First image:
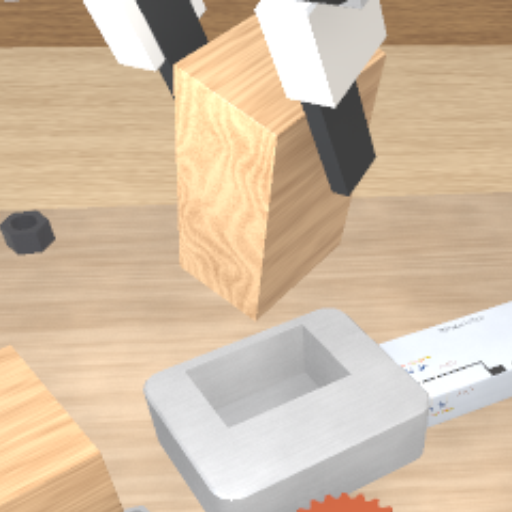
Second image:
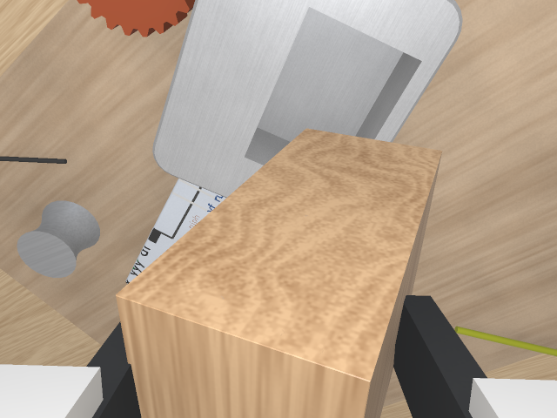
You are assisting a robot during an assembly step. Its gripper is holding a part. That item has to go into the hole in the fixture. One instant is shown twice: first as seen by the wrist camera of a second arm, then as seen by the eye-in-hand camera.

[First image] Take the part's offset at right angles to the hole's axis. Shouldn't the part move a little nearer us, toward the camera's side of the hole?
Yes

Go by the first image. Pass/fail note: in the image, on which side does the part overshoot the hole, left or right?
Right

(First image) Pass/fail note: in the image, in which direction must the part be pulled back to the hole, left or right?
Left

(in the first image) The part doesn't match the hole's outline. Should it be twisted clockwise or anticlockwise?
clockwise

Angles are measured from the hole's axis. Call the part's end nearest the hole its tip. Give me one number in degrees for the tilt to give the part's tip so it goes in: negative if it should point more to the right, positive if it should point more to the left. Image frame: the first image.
-9°

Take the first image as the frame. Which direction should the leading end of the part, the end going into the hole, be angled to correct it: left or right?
right

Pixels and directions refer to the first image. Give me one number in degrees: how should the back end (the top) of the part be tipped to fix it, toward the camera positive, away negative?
-15°
